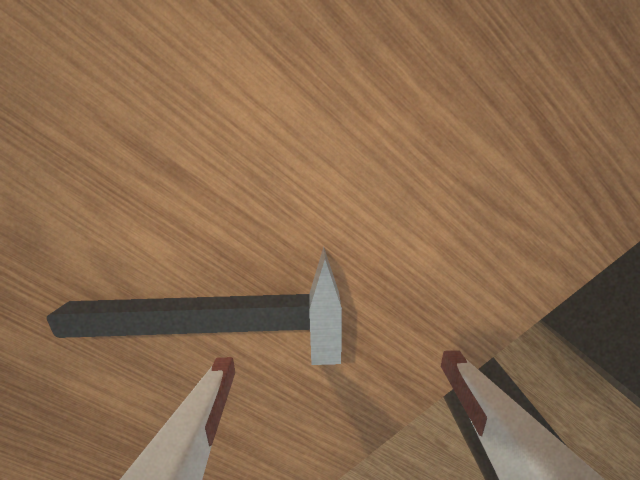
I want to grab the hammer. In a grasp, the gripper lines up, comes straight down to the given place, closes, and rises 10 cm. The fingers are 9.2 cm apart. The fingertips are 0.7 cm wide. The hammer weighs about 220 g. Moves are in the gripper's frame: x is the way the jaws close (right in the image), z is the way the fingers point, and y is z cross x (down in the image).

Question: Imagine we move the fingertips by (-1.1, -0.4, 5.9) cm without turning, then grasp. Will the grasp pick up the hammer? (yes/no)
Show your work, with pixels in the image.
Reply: Open fingertips: (240, 289) and (384, 286)
Their height above the table: 1.1 cm
Way in: clear.
The fingers overlap it by 0.9 cm from their tips.
Width at the pads: 1.5 cm
Once gripped, the pads press on it about 15° from head-on.
Weight: about 220 g
Center of mass: (308, 316), 2.5 cm horizontally from the middle of where it's gripped
The pads can hold that.
Answer: yes
